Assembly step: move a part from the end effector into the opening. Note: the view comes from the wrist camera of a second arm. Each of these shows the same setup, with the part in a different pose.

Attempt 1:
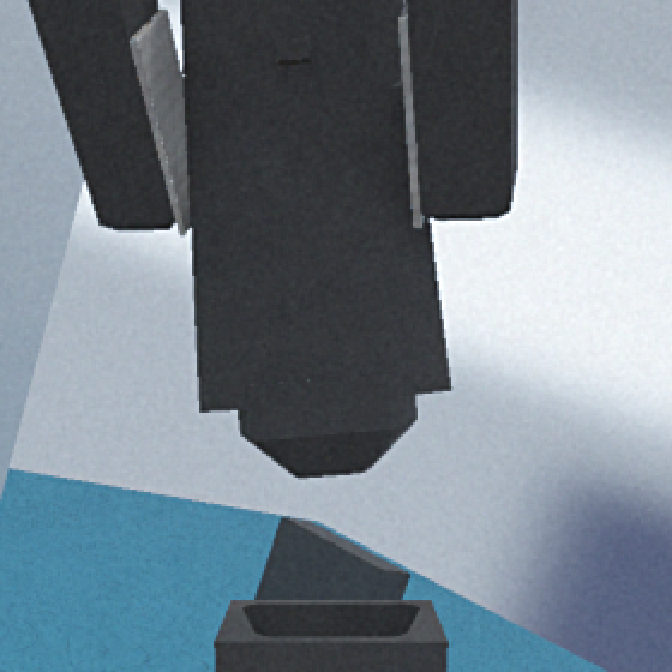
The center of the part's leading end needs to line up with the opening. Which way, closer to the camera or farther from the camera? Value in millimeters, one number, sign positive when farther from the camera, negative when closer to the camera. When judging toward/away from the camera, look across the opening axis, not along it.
0.1
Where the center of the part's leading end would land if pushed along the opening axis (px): (331, 619)

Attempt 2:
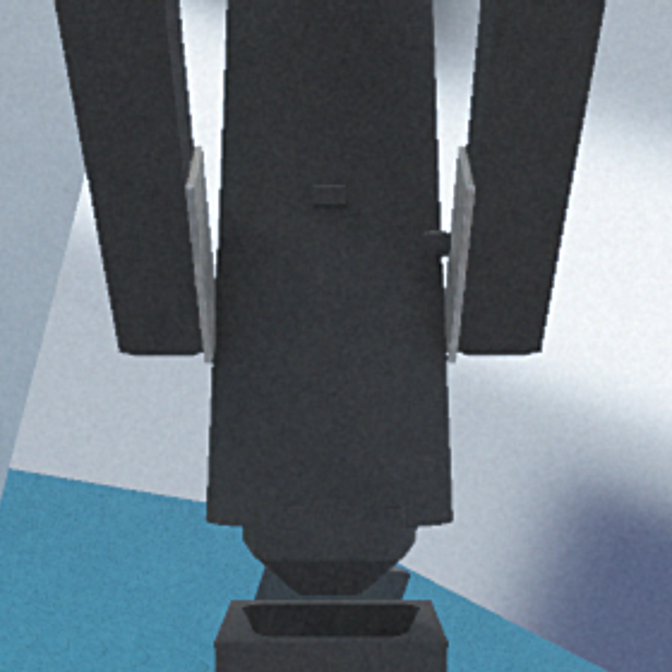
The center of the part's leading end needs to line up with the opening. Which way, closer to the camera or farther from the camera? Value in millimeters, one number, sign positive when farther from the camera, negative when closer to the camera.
0.3
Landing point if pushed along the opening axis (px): (329, 619)

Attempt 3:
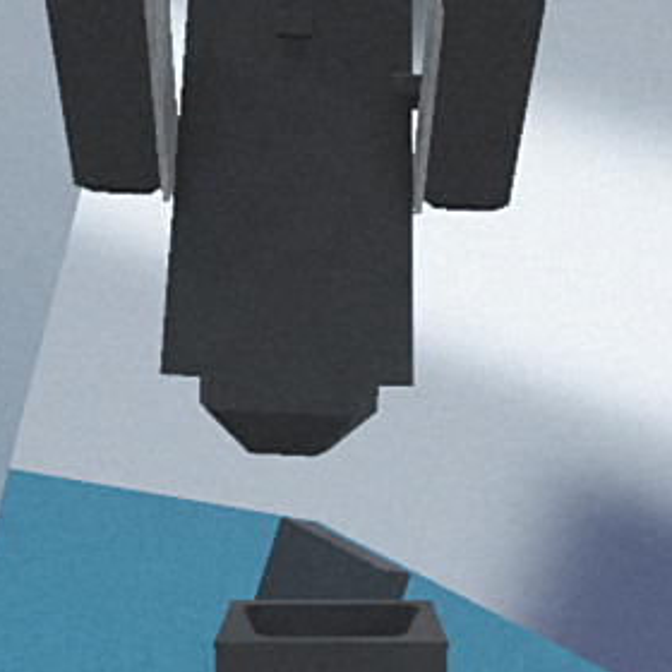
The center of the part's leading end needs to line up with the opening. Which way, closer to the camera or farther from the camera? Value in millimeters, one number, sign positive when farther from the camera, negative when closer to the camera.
-0.6
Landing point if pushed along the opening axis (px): (285, 618)

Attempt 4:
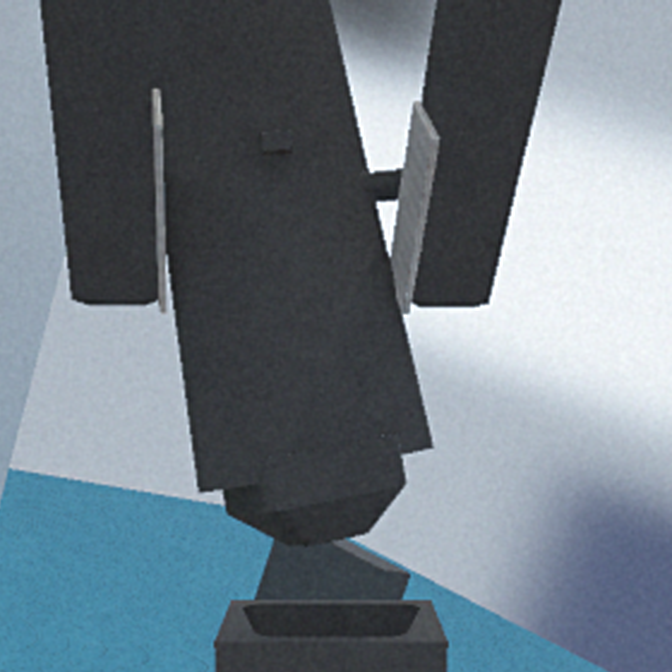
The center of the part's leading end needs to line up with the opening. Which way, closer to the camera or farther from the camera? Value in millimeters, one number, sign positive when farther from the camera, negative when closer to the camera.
-0.4
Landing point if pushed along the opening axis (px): (331, 618)

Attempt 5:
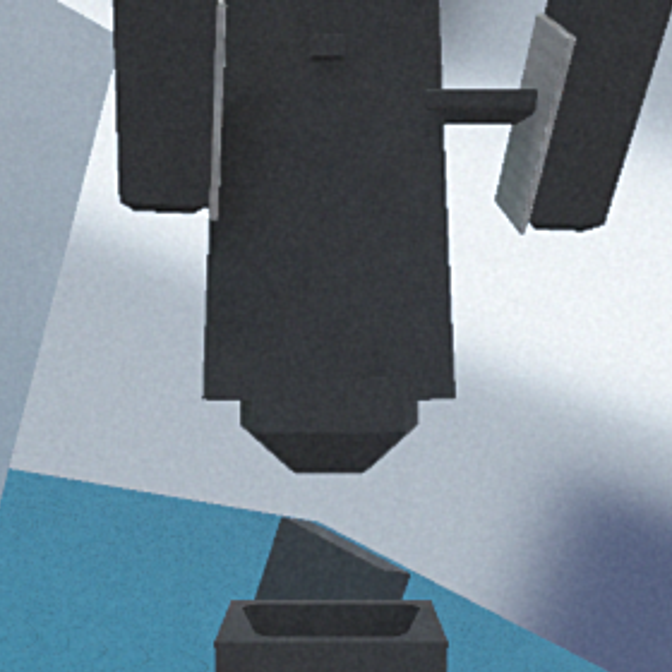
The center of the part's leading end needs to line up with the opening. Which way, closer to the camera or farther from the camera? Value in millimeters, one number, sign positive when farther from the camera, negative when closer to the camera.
-0.1
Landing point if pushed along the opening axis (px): (329, 619)
